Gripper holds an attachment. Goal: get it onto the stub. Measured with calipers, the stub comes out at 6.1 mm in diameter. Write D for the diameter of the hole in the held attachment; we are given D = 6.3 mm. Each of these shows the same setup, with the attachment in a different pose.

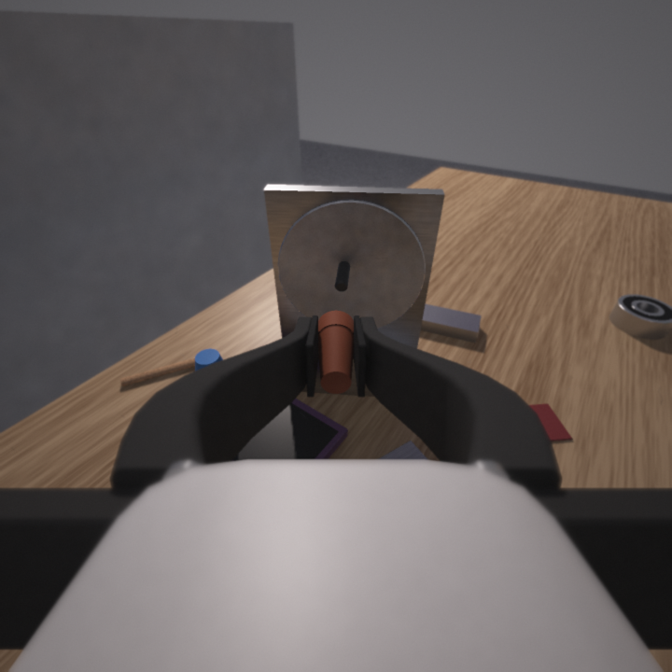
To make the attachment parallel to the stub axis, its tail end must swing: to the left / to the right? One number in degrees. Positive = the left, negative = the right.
5

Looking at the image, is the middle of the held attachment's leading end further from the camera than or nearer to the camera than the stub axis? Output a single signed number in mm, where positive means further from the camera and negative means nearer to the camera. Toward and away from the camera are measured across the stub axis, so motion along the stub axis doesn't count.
2.2

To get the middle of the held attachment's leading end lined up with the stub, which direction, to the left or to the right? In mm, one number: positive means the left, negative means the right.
0.3
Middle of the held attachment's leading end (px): (335, 325)

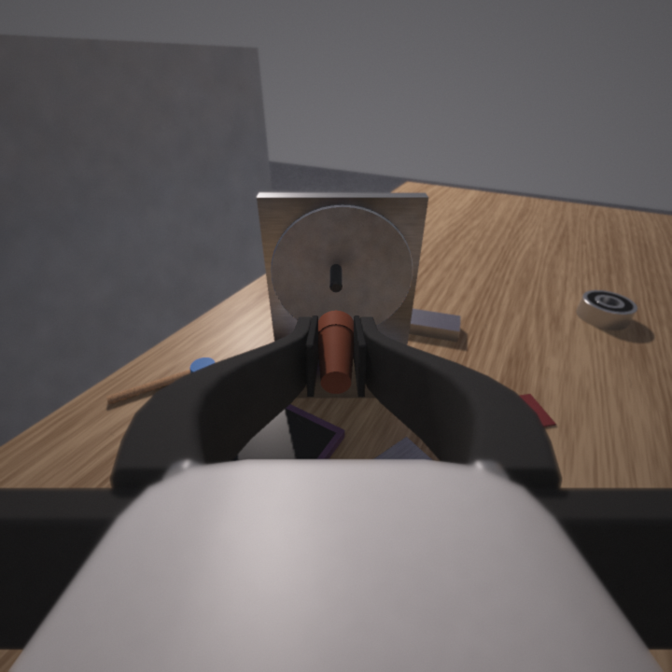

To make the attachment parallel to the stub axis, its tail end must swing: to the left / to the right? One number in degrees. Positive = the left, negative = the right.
0

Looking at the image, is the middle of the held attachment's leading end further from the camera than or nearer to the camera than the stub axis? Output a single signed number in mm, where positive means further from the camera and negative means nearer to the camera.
0.0

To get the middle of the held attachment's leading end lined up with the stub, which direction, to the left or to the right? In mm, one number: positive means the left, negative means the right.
0.0
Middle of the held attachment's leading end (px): (336, 325)

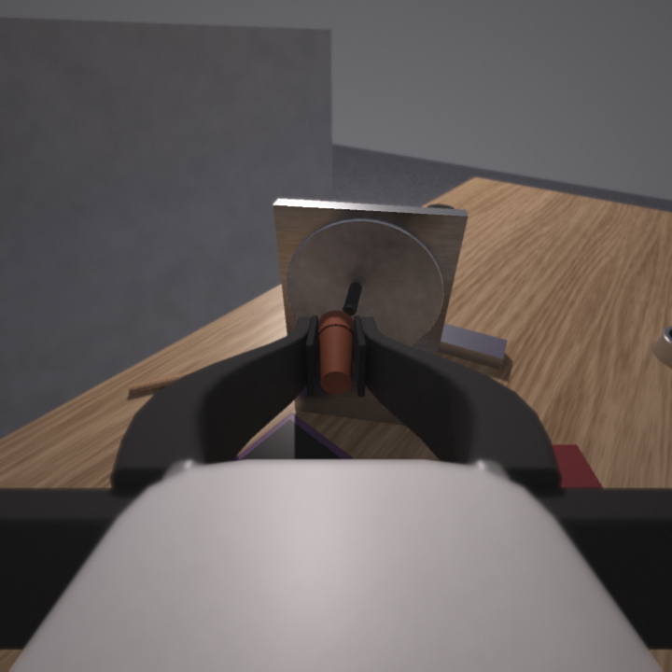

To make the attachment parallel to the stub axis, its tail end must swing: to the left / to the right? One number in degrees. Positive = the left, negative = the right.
10

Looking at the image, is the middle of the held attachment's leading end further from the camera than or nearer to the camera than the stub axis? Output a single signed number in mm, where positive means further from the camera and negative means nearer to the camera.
1.4

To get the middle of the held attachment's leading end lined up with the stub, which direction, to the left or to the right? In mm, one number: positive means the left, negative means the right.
-3.7
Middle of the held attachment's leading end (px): (335, 325)

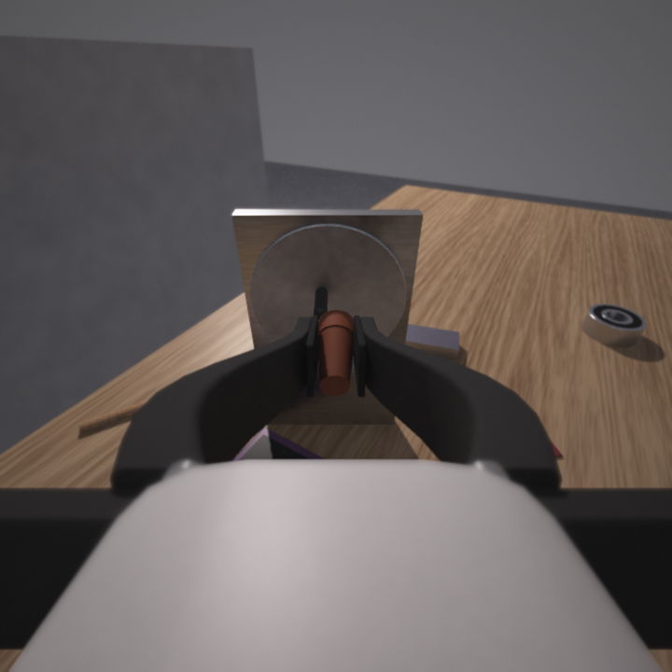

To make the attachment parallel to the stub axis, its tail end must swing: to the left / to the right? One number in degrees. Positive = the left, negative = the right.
-1

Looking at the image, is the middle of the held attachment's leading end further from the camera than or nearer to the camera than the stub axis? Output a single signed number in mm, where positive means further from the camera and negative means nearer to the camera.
-1.9

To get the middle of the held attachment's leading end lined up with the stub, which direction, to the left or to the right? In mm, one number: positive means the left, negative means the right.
6.8
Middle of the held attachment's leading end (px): (336, 324)

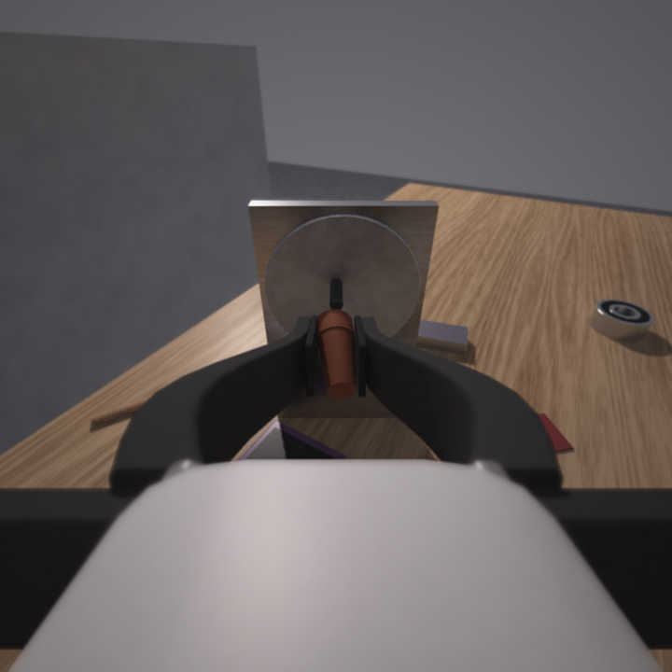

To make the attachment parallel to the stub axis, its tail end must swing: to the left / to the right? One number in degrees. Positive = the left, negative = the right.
5

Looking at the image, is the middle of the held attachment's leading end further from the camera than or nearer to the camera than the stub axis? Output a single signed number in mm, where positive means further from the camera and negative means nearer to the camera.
0.4

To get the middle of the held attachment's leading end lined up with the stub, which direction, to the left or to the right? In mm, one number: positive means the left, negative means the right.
-1.2
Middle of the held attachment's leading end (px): (333, 322)

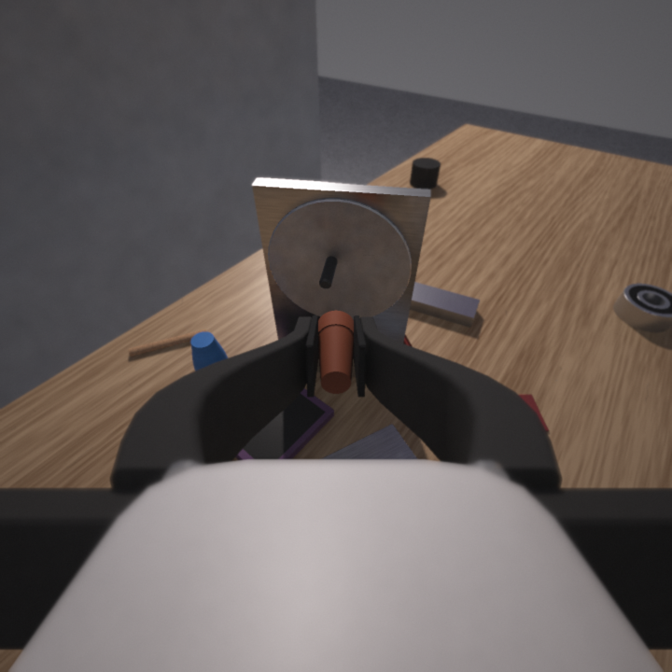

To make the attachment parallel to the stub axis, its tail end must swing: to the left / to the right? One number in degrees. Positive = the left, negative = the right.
7

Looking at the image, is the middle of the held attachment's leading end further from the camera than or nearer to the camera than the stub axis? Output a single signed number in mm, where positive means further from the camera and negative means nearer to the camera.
-6.0

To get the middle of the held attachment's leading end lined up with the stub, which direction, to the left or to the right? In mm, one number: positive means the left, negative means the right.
9.1
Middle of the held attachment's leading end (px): (336, 325)

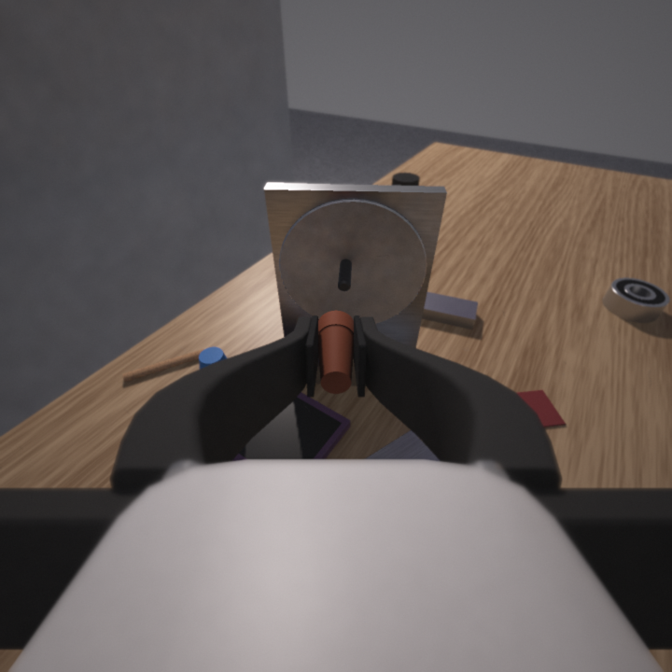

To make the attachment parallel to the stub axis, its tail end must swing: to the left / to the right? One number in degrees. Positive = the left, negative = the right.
3

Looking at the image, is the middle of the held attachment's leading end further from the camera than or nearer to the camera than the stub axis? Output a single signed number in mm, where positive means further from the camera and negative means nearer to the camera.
-0.1

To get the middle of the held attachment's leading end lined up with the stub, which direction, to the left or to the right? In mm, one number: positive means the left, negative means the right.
-2.0
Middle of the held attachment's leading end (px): (335, 325)

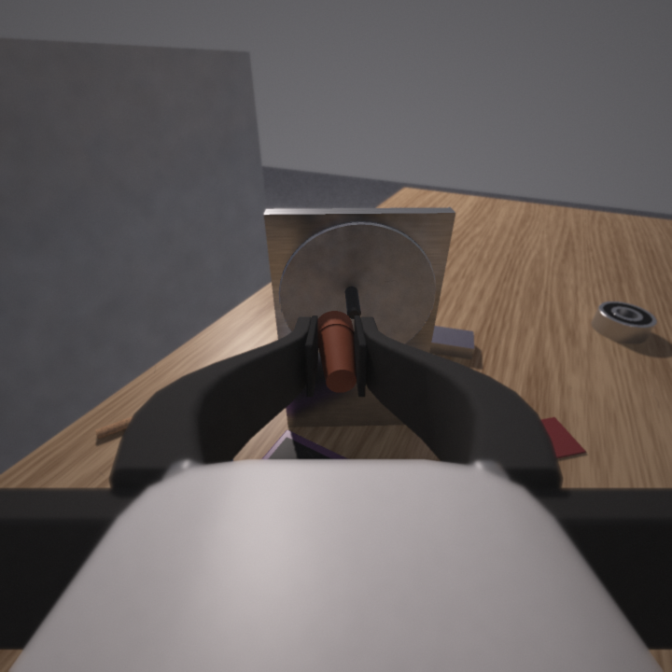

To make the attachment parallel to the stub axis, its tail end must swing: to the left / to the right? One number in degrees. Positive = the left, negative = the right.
3

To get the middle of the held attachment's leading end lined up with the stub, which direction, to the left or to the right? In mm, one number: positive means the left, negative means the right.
-8.8
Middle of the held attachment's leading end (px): (333, 326)
